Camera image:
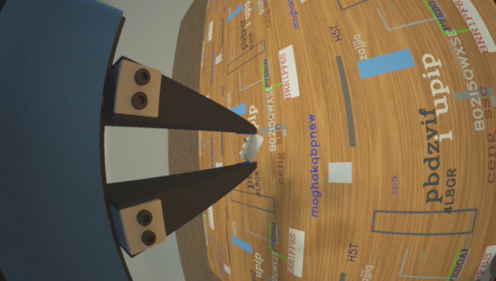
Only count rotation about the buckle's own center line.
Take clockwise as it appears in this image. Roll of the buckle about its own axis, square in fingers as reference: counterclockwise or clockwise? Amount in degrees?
26.0° clockwise
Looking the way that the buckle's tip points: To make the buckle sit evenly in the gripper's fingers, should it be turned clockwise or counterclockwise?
counterclockwise
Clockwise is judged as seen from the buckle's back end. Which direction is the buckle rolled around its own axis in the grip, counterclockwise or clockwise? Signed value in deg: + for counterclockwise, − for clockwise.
-26.0
